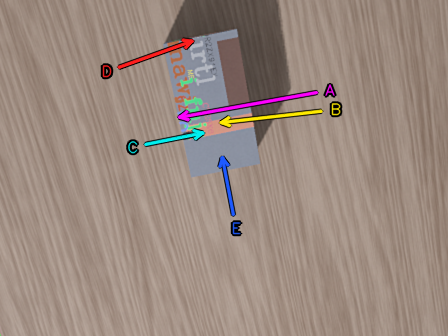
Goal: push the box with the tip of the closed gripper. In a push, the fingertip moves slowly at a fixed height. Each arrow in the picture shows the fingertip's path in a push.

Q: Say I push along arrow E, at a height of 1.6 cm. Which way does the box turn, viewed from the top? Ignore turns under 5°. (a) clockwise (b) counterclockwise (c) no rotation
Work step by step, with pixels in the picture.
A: The push goes from (233, 214) to (222, 157).
In the picture, it goes mostly up.
The center of mass is at (212, 102).
The push's line passes through the center of mass.
Pushing up, through the center of mass, slides it with almost no turn.
Answer: c
